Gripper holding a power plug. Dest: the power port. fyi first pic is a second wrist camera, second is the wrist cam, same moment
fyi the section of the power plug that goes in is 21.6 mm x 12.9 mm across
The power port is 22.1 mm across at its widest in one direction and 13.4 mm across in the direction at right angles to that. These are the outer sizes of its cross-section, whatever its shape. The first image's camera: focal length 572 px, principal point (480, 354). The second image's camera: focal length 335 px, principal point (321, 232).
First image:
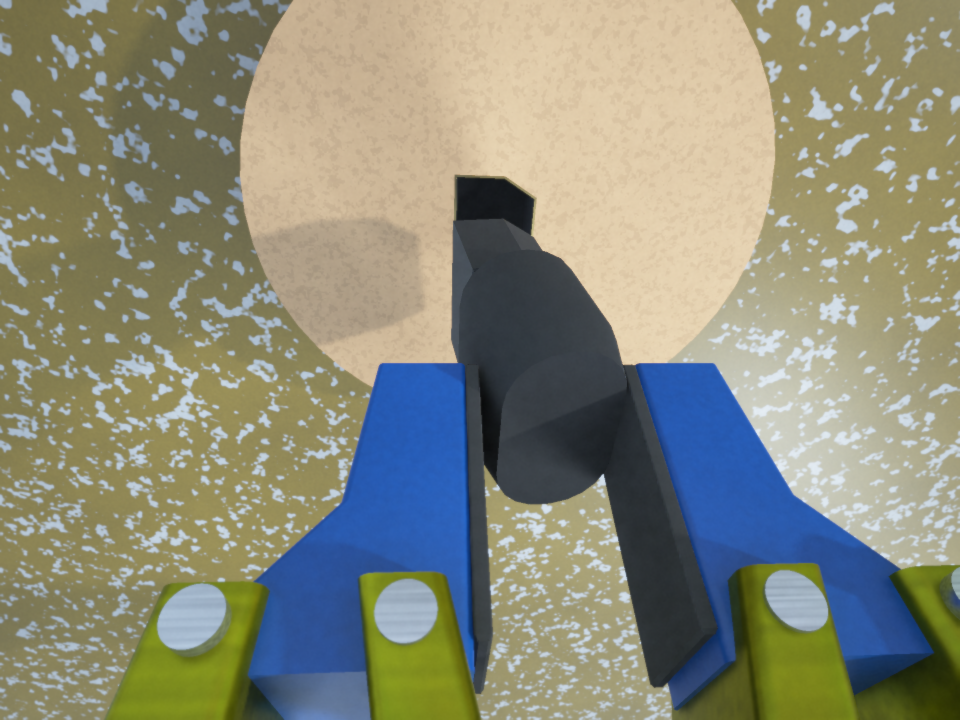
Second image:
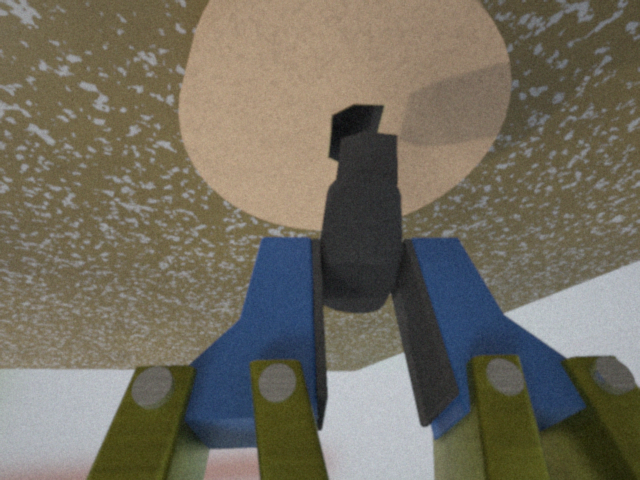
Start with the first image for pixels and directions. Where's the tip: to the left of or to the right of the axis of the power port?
left
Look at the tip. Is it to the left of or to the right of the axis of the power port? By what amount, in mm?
left, 1.0 mm
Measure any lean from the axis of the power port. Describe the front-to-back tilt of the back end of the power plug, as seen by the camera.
Leaning away from the camera
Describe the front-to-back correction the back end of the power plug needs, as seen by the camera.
Leaning toward the camera
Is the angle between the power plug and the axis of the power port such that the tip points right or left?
left
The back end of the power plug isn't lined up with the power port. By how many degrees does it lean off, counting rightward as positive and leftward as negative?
+10°
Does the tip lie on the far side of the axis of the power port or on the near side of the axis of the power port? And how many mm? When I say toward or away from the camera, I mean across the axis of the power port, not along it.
far side, 2.0 mm
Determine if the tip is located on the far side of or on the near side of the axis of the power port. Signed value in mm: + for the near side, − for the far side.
-2.0
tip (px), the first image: (490, 281)
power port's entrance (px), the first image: (493, 240)
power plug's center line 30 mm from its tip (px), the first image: (543, 400)
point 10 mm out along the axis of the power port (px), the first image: (495, 263)
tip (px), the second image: (362, 164)
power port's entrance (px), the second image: (353, 137)
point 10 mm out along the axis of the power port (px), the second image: (357, 163)
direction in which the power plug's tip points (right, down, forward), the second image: [0.12, -0.82, 0.57]
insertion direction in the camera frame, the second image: [-0.06, -0.85, 0.53]
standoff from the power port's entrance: 12.2 mm
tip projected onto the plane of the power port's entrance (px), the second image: (357, 132)
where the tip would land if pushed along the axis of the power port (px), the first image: (488, 251)
